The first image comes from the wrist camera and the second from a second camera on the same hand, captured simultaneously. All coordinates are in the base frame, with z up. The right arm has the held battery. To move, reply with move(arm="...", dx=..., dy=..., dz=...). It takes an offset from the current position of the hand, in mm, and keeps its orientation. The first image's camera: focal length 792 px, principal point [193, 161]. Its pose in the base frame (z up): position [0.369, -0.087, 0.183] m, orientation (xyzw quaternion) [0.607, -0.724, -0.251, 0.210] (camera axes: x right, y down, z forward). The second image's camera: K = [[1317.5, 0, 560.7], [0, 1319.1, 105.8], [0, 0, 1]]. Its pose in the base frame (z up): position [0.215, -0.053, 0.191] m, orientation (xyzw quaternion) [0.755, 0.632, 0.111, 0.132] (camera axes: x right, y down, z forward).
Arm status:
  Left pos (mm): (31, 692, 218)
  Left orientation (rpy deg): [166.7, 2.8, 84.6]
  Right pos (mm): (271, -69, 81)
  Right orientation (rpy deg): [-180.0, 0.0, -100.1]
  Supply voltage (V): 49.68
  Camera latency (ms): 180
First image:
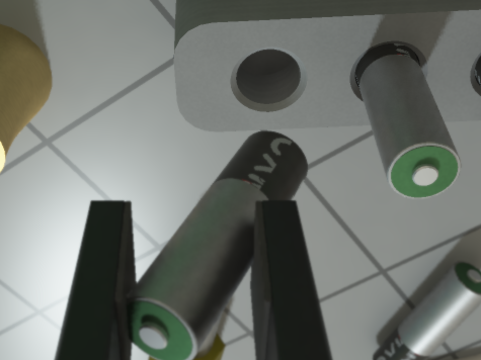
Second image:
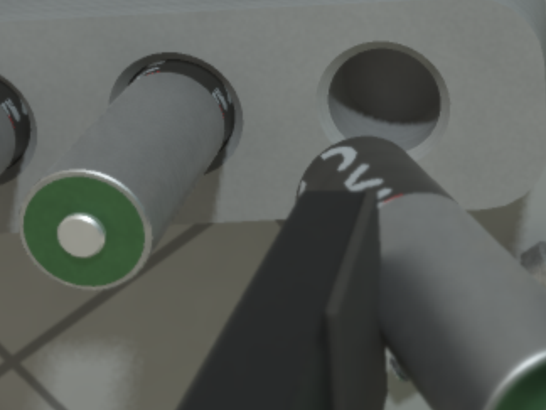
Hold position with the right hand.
move(arm="right", dx=0, dy=0, dz=0)
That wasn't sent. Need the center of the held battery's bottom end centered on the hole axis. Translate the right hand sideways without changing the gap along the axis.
move(arm="right", dx=0, dy=-1, dz=0)
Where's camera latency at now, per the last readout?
180 ms
